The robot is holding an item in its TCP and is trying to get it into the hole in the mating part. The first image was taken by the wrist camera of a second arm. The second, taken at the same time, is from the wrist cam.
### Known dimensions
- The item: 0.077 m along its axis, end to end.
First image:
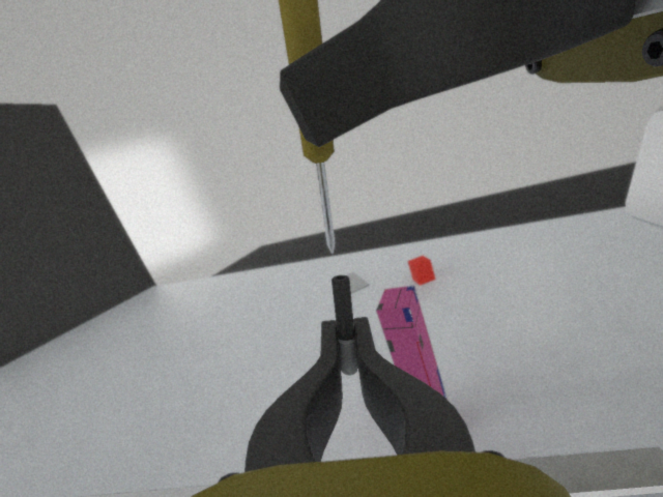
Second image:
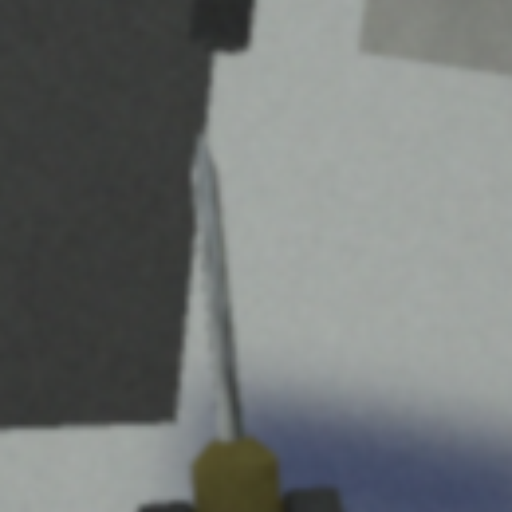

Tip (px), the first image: [332, 253]
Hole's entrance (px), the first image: [340, 277]
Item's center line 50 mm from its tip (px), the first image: [303, 42]
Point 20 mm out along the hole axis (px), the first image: [333, 209]
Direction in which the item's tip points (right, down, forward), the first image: [0.12, 0.87, 0.48]
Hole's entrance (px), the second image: [217, 48]
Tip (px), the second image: [201, 134]
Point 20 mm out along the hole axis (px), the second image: [188, 282]
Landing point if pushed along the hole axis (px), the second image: [211, 51]
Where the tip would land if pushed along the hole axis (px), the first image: [335, 277]
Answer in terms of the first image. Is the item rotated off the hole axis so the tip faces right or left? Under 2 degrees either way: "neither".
neither
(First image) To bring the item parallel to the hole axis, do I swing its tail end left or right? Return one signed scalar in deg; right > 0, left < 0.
1
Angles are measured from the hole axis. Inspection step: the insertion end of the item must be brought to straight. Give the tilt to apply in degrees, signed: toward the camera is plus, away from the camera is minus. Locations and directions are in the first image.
13°
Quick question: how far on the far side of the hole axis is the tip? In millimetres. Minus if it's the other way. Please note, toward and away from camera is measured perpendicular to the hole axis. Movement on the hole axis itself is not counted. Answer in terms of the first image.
0.7
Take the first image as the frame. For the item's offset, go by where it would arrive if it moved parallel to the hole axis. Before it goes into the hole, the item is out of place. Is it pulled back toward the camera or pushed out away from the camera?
Pushed out
